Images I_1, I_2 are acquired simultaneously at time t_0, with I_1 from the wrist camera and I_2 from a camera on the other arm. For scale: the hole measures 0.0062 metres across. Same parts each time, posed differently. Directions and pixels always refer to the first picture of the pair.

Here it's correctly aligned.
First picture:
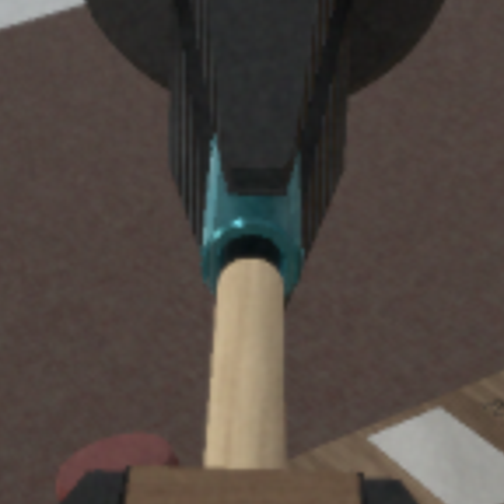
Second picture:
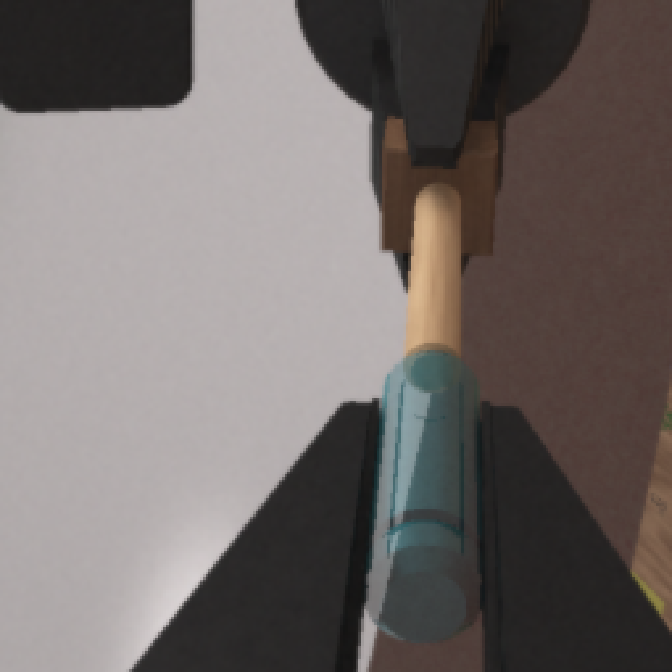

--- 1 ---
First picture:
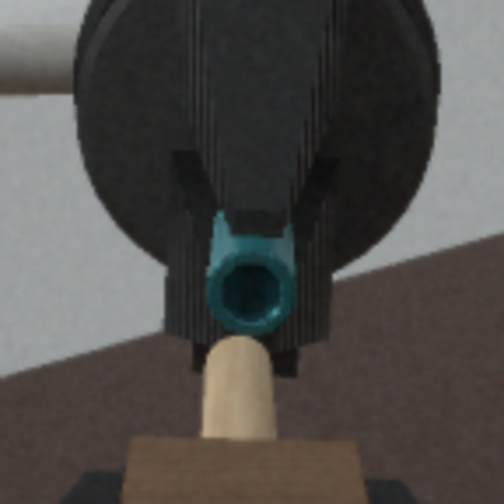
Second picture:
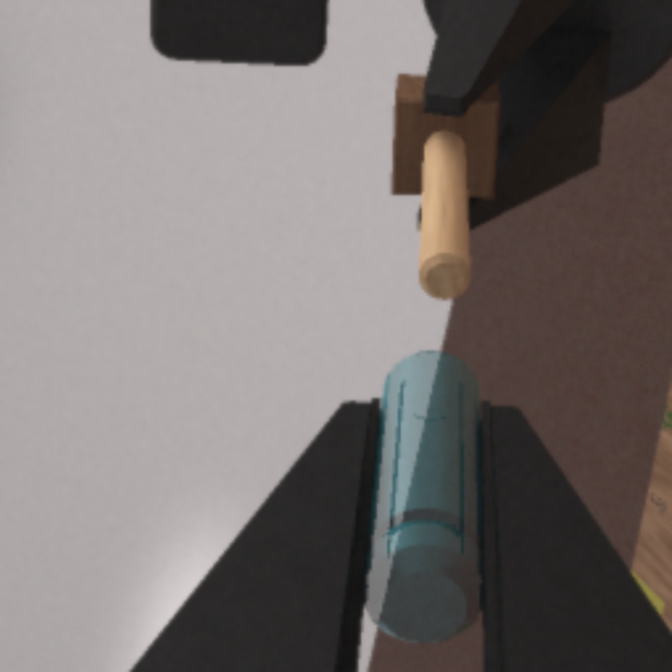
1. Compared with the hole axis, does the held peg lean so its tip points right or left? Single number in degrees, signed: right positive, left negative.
-1
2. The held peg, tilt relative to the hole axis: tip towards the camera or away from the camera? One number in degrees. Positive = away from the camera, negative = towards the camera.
+1
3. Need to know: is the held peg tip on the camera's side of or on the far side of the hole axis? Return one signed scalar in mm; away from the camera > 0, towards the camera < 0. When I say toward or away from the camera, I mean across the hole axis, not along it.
+1.0
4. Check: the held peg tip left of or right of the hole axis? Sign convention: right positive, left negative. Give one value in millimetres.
-1.1
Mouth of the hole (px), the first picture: (251, 293)
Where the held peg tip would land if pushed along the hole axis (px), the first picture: (240, 302)
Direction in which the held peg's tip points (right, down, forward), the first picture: [-0.03, -0.09, 1.00]

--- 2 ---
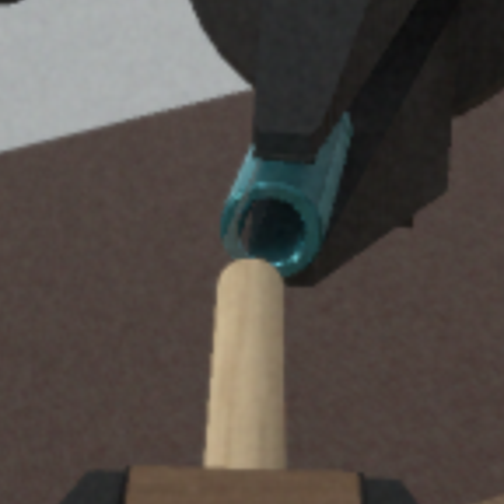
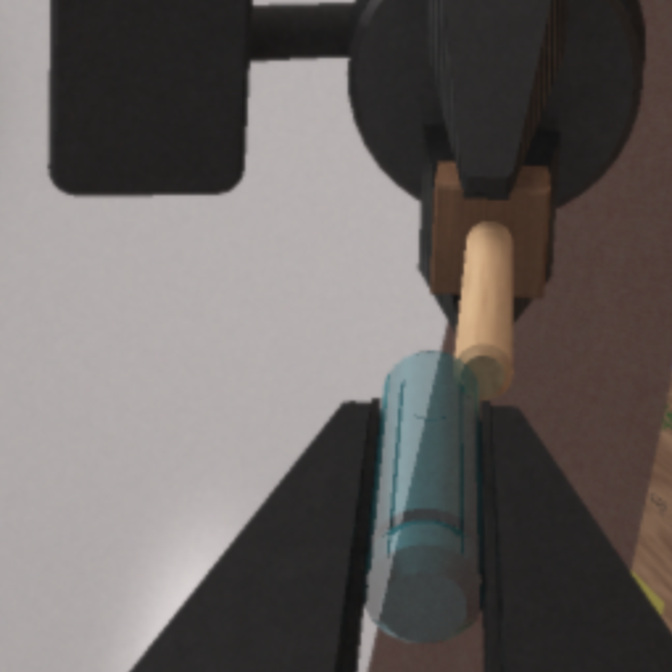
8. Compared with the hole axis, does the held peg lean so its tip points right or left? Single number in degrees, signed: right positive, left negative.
-8
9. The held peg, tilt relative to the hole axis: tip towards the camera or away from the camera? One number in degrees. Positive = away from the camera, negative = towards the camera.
0
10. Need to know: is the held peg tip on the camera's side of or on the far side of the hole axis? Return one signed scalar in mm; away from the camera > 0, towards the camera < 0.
+5.3
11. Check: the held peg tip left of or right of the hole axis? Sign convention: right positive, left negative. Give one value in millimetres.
-0.2
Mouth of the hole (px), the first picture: (270, 232)
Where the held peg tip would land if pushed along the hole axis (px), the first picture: (251, 281)
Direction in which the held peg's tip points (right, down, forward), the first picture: [0.00, -0.31, 0.95]

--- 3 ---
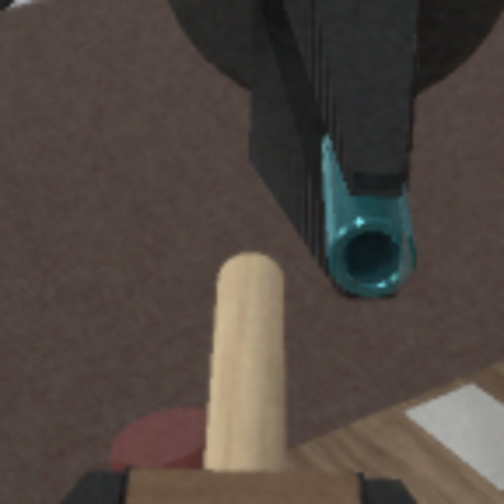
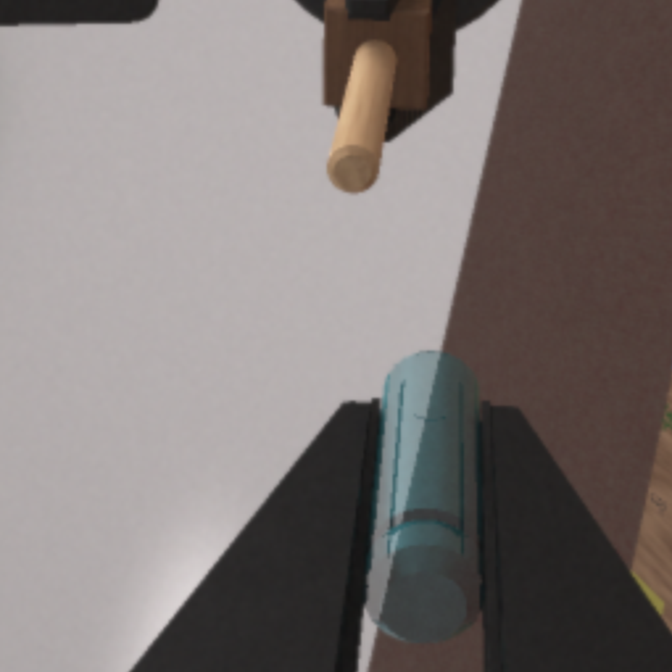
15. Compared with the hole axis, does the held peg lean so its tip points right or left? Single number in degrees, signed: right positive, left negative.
0
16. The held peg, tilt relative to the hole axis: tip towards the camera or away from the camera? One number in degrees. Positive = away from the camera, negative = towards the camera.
0
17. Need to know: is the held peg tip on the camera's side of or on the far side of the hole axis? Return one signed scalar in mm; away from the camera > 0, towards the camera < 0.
-10.9
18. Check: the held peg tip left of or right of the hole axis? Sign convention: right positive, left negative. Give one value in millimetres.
-12.0
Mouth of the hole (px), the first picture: (372, 259)
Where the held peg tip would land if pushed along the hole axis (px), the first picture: (254, 170)
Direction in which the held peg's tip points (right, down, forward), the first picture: [0.00, -0.33, 0.95]

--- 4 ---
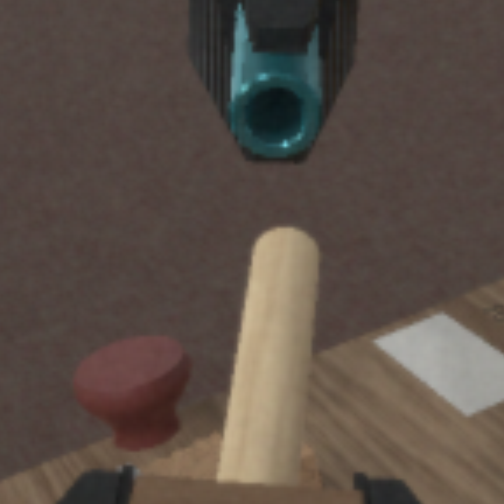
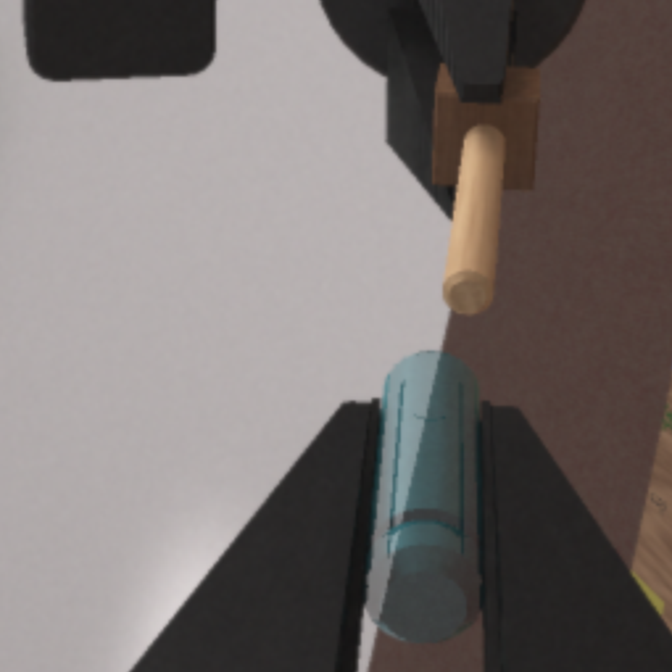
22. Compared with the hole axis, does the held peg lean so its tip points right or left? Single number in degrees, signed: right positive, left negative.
+4
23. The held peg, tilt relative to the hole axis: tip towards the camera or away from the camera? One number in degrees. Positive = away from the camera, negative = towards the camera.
-4
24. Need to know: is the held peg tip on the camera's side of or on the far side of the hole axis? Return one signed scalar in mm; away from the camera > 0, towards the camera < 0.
+3.8
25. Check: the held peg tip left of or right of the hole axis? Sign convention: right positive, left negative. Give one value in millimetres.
+1.1
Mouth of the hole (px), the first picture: (275, 117)
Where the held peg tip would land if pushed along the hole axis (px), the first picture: (286, 150)
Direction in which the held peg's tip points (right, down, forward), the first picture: [0.07, -0.40, 0.91]
